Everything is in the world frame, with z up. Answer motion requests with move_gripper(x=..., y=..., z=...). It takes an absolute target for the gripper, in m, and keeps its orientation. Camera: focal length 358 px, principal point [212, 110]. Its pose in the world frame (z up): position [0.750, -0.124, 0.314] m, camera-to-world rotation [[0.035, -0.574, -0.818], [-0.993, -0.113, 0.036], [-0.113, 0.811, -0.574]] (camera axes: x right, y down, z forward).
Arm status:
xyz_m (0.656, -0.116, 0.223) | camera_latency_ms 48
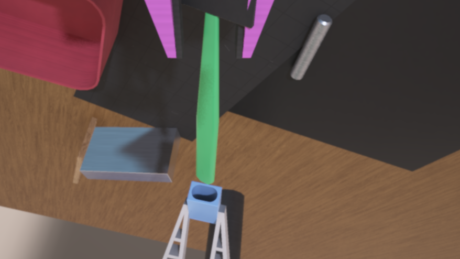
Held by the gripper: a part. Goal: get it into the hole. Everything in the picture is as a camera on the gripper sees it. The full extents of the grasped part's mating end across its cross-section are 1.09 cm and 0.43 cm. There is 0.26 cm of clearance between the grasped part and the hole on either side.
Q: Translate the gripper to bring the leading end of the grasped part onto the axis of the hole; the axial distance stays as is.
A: move_gripper(x=0.656, y=-0.115, z=0.222)

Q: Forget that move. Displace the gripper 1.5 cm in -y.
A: move_gripper(x=0.656, y=-0.131, z=0.223)
